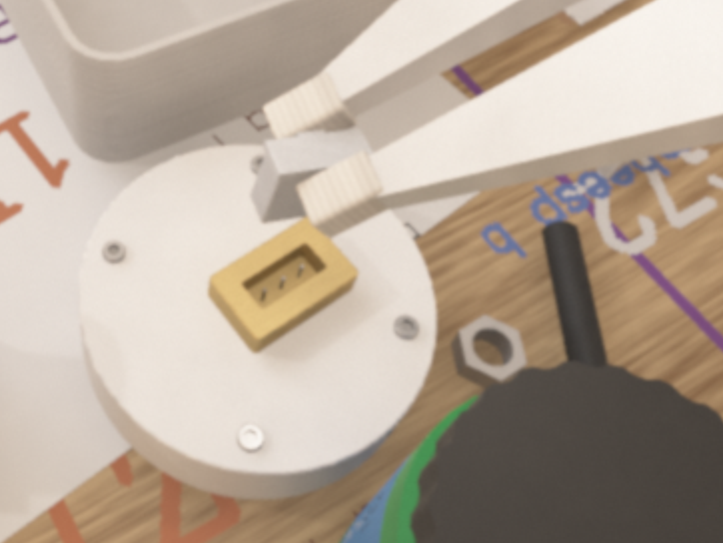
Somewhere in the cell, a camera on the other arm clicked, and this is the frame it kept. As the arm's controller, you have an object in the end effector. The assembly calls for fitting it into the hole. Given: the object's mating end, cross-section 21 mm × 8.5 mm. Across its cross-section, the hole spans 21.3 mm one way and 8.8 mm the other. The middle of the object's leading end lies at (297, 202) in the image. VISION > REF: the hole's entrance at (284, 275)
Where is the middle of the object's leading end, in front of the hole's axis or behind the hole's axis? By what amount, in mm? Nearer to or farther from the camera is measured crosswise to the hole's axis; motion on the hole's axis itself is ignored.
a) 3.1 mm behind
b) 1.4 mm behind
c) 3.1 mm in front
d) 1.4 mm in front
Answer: a

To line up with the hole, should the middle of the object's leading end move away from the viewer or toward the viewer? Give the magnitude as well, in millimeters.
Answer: toward, 3.1 mm

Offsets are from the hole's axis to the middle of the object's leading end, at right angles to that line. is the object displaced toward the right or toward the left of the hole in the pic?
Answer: toward the left

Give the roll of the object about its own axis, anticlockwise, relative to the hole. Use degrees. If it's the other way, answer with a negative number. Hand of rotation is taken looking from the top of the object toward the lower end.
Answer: -19

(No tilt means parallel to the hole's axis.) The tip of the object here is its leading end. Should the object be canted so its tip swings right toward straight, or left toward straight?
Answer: Right

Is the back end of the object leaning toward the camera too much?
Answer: No

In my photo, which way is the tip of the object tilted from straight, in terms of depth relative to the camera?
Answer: Toward the camera

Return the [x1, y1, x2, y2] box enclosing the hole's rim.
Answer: [240, 241, 328, 310]

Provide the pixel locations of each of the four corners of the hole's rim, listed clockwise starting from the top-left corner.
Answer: (240, 283), (306, 241), (328, 267), (262, 310)

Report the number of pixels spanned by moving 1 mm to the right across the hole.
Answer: 4.1

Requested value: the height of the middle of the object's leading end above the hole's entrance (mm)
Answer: 29.2 mm

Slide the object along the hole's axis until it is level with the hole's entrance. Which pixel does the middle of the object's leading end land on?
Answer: (280, 262)
